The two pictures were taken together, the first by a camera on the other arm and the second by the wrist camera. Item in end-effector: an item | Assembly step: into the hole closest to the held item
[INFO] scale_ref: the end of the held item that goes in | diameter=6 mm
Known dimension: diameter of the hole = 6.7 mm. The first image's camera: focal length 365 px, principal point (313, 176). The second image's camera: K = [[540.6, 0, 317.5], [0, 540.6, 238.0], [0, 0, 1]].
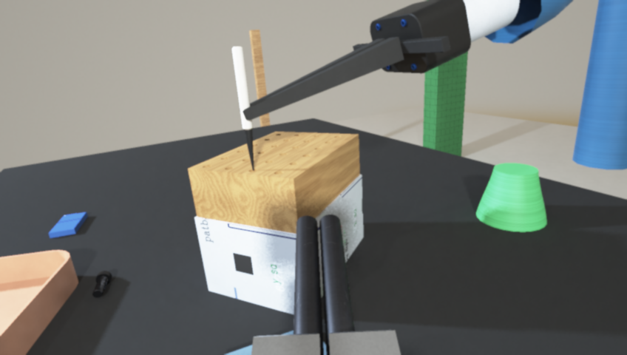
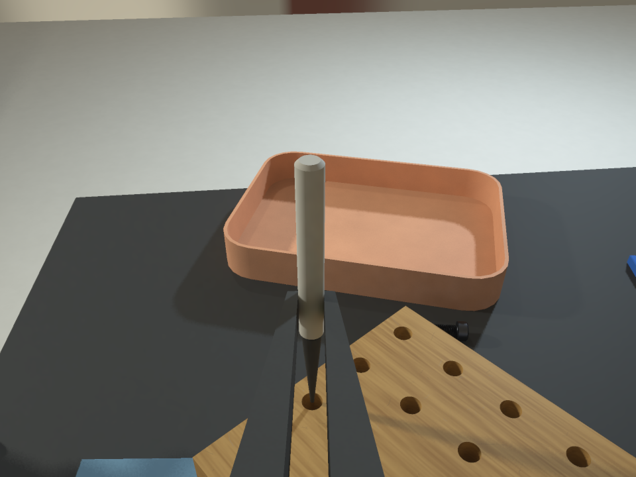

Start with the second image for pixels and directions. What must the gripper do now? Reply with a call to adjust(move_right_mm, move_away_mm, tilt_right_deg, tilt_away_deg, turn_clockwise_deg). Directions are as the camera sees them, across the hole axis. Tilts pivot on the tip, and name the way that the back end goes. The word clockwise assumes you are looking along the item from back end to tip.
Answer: adjust(0.0, 0.1, 0, 0, 0)
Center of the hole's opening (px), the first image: (253, 170)
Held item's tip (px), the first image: (253, 170)
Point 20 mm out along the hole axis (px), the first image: (249, 143)
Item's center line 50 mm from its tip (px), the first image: (244, 101)
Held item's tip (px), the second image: (312, 401)
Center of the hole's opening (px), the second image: (312, 401)
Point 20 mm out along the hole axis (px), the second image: (311, 358)
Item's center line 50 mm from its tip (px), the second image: (311, 280)
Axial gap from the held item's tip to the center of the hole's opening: 0.2 mm
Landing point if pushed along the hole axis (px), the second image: (312, 401)
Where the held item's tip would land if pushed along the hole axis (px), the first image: (253, 170)
